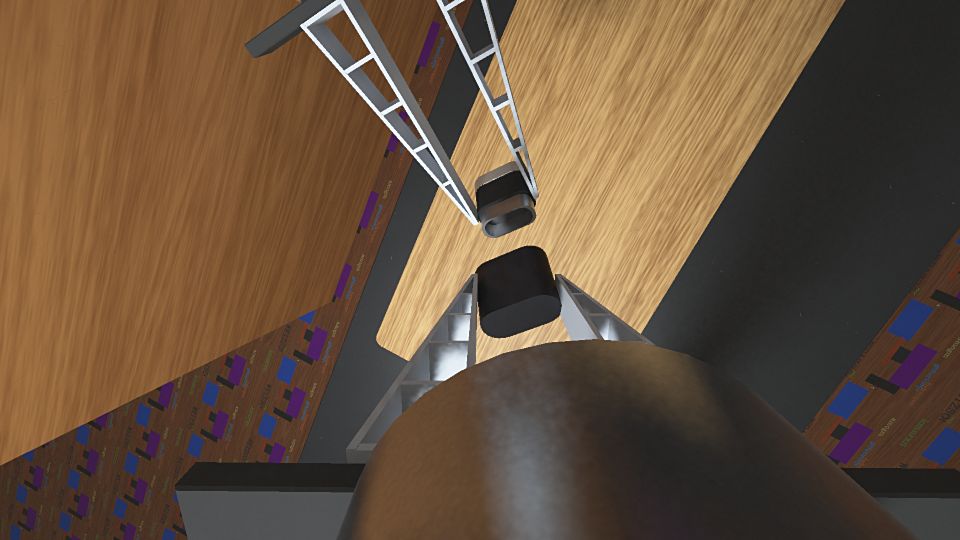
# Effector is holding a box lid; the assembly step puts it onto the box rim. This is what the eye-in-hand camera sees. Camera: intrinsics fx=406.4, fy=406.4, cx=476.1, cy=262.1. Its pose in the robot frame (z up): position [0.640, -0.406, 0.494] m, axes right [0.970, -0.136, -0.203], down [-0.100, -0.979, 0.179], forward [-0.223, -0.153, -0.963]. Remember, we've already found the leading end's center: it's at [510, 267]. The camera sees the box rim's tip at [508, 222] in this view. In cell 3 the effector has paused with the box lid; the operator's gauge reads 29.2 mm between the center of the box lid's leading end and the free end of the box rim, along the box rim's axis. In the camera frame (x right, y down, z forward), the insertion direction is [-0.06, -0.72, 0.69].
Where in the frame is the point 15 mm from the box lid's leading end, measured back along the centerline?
[515, 291]
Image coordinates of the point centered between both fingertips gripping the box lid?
[515, 286]
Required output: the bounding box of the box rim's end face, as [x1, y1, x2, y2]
[481, 205, 536, 237]
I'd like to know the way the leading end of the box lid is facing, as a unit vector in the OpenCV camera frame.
[-0.08, -0.68, 0.73]
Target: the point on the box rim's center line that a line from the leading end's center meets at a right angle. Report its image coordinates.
[515, 264]
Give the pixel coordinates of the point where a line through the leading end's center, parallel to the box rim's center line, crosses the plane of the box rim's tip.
[504, 225]
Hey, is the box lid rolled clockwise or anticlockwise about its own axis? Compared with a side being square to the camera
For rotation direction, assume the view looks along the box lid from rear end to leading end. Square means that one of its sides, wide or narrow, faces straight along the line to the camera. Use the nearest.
anticlockwise
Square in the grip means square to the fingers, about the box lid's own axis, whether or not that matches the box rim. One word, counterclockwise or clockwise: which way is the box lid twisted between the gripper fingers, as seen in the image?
counterclockwise
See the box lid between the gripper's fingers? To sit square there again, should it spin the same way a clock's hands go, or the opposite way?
It should spin the same way as a clock's hands, by 26°.
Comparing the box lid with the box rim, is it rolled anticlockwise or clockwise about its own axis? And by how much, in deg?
1° clockwise
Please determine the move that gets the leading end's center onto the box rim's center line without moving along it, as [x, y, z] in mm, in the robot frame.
[2.5, 1.4, 0.6]
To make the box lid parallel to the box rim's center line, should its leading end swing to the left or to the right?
right
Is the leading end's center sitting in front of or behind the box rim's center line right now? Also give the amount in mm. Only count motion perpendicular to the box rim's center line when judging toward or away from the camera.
1.7 mm behind
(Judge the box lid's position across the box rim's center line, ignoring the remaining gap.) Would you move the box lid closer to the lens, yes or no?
Yes
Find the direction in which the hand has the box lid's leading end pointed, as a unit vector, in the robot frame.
[-0.17, 0.57, -0.80]
